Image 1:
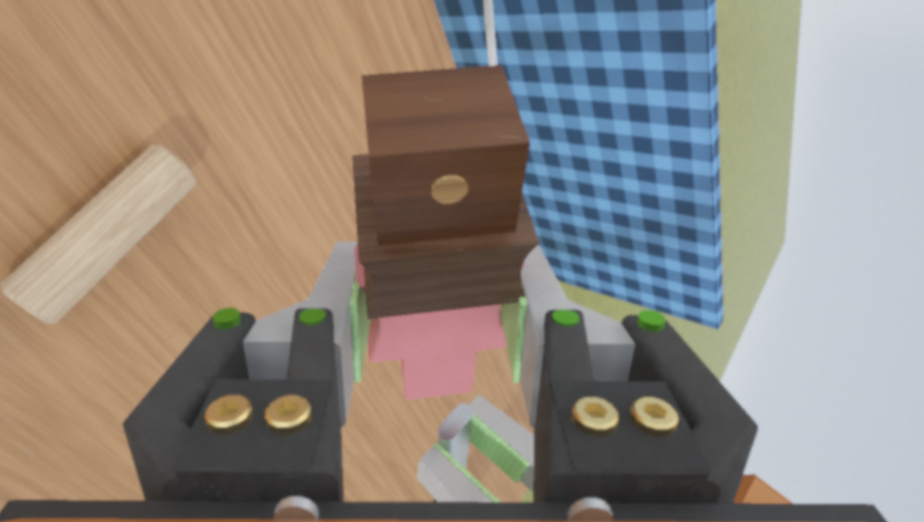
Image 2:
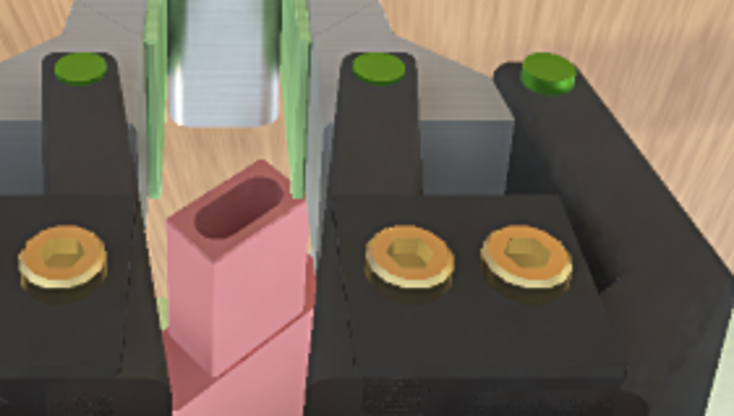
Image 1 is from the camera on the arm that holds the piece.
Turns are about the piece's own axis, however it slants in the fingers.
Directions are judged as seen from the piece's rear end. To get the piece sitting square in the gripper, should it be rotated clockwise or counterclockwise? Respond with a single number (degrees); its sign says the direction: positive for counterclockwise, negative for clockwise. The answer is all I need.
-8
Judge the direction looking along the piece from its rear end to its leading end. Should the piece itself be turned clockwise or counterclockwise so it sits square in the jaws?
Clockwise
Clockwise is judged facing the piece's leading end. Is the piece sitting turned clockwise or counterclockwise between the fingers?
Clockwise
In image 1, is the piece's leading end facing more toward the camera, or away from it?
Away
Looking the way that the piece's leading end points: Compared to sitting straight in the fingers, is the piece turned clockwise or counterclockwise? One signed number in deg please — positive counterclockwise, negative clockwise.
8
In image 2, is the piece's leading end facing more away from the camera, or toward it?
Toward
